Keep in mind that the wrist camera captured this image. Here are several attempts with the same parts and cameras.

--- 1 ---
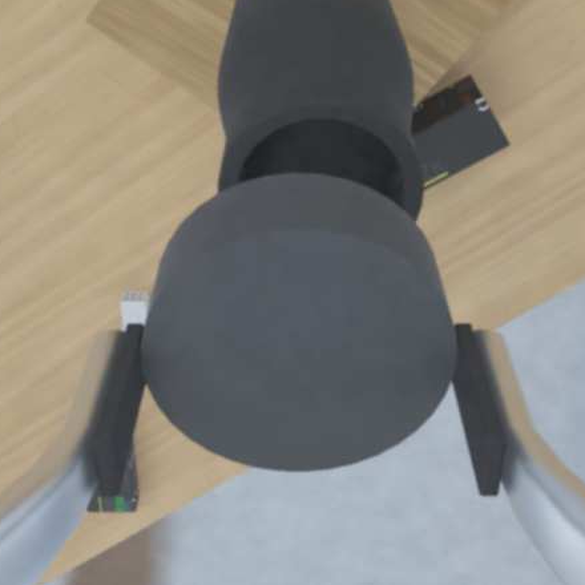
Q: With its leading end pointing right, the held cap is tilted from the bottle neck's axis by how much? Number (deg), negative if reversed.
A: -1

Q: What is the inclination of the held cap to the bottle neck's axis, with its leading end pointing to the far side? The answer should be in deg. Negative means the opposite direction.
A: -2

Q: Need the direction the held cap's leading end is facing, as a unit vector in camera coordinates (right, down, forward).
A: [-0.01, -0.44, 0.90]

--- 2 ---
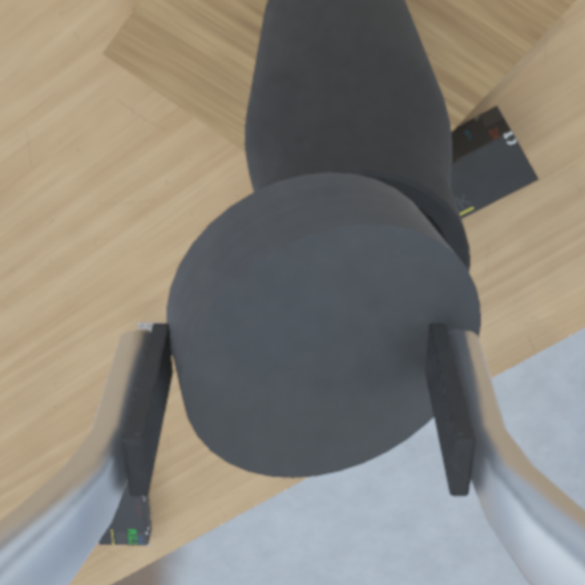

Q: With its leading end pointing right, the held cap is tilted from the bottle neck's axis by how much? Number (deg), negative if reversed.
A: -17

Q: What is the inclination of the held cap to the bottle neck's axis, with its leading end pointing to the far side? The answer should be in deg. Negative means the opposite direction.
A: -2

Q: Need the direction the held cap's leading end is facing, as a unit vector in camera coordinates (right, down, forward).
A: [-0.29, -0.41, 0.86]

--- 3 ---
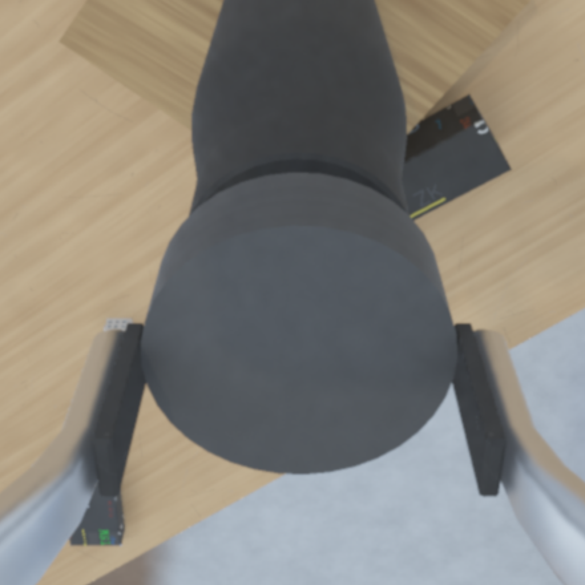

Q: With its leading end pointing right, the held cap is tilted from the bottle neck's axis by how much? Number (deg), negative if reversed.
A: 0

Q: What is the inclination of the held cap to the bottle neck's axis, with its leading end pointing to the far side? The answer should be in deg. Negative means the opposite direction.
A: 0

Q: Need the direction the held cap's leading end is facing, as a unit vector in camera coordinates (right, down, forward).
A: [0.00, -0.42, 0.91]

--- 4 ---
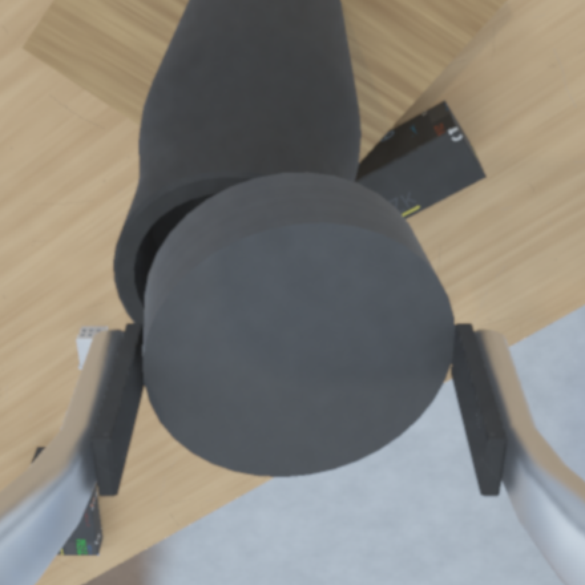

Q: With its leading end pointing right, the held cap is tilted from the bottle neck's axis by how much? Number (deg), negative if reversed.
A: -9

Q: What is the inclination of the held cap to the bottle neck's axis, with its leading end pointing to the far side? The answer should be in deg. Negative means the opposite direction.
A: 2

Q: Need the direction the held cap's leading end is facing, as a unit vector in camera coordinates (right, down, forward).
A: [-0.15, -0.40, 0.90]

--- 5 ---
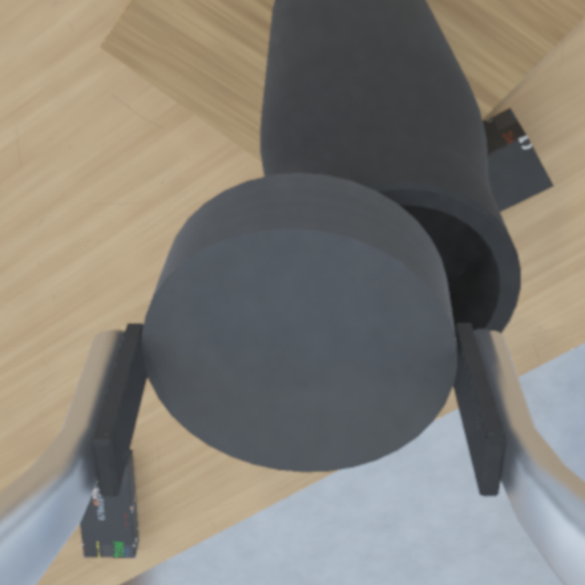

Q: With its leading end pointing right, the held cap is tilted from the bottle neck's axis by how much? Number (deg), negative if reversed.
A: 4

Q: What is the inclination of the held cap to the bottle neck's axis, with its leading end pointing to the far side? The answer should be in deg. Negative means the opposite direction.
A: -1

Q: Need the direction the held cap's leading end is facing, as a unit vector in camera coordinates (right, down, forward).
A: [0.07, -0.44, 0.89]

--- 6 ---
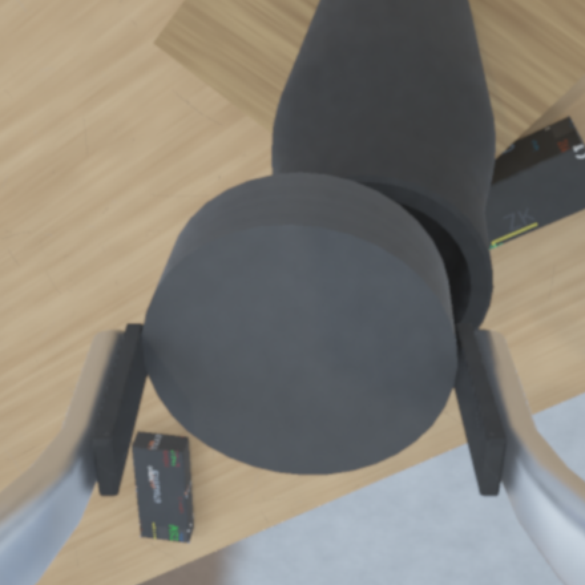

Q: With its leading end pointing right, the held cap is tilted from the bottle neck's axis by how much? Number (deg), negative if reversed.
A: -3

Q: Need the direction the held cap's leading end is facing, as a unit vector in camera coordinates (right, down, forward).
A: [0.09, -0.41, 0.91]

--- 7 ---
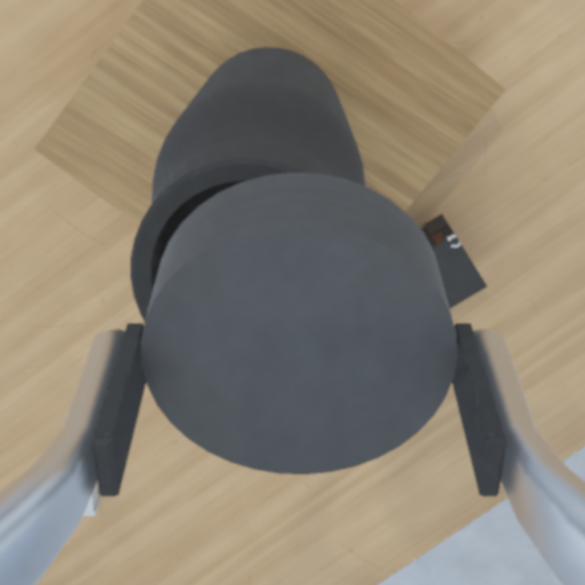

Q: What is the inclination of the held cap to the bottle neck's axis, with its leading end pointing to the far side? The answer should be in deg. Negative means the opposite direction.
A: -14

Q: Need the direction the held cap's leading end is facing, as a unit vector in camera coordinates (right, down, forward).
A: [0.00, -0.42, 0.91]

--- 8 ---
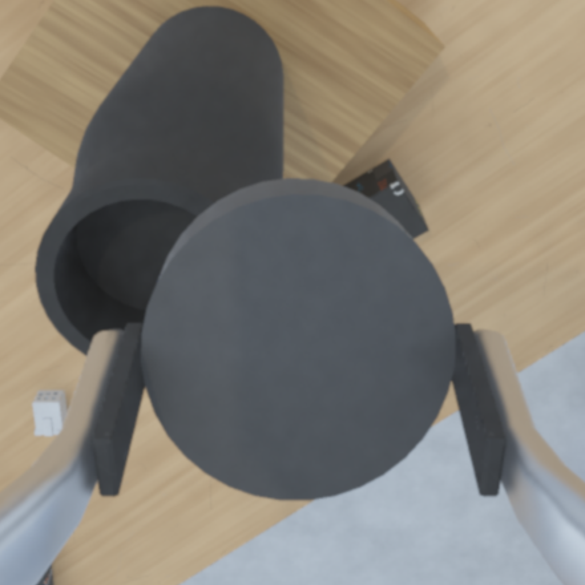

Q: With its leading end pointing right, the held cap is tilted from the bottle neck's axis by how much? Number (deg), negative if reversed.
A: 0

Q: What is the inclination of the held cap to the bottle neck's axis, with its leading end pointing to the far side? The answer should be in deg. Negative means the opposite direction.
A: 13

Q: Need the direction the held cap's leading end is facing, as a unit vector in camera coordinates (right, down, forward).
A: [-0.06, -0.09, 0.99]
